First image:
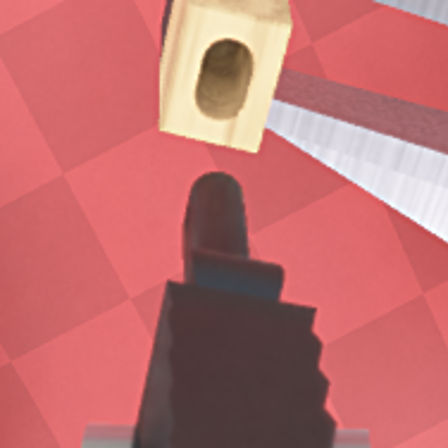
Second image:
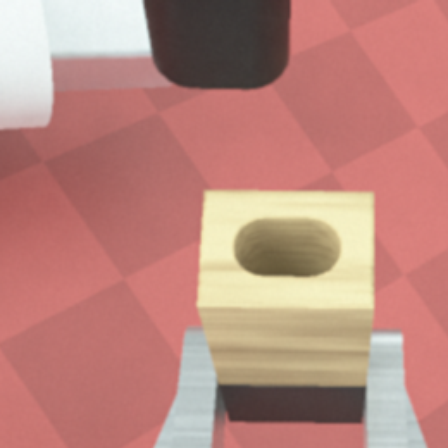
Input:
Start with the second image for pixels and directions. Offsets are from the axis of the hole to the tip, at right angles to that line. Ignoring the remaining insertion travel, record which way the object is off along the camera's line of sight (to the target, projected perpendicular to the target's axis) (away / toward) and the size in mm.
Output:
Away, 1.6 mm
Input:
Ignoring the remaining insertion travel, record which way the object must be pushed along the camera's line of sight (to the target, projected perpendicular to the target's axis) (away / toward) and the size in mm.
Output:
Toward, 1.6 mm
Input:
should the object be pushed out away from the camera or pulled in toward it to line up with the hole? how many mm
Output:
pulled in toward the camera, 1.6 mm
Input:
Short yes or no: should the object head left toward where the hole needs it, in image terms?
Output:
No
